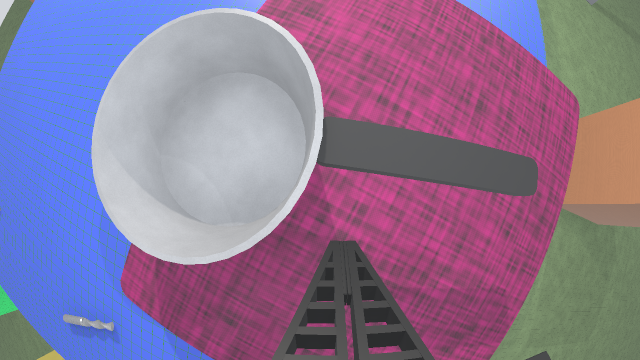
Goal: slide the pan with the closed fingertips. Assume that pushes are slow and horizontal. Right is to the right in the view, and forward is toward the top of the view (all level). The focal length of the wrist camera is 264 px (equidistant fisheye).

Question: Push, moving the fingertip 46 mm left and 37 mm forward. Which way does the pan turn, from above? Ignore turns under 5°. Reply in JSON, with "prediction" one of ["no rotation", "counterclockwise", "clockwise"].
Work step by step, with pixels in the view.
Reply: The push goes from [342, 246] to [247, 169].
In the view, it goes mostly left.
The center of mass is at [224, 140]. Projected to the push's height, it's at [203, 127].
The push's line passes through the center of mass.
Pushing left, through the center of mass, slides it with almost no turn.
Answer: {"prediction": "no rotation"}
